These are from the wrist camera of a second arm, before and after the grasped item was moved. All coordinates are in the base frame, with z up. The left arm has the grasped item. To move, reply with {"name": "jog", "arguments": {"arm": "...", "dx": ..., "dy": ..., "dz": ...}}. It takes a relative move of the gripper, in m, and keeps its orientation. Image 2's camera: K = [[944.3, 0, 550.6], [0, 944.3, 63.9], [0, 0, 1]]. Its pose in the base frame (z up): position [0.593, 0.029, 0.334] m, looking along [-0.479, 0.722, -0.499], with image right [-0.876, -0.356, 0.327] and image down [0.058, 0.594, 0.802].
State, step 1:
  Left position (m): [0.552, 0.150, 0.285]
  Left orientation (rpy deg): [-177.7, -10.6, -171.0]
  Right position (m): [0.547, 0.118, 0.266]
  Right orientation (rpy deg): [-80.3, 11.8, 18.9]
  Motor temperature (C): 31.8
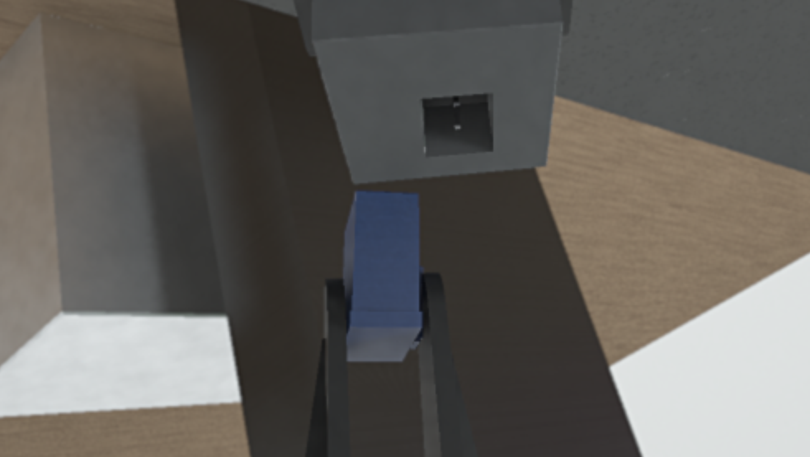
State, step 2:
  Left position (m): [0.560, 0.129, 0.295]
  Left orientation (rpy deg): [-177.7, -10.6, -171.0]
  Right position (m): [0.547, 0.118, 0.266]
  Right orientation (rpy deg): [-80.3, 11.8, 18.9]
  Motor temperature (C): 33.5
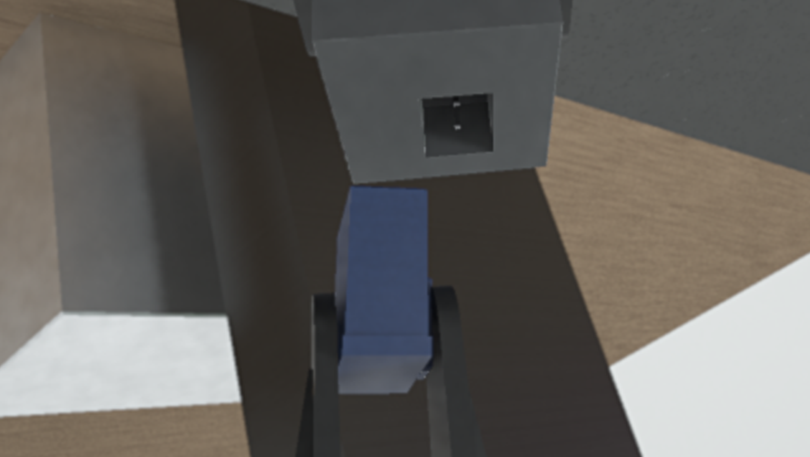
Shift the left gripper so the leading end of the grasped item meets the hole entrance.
{"name": "jog", "arguments": {"arm": "left", "dx": -0.011, "dy": -0.004, "dz": -0.008}}
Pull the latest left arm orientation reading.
[-177.7, -10.6, -171.0]
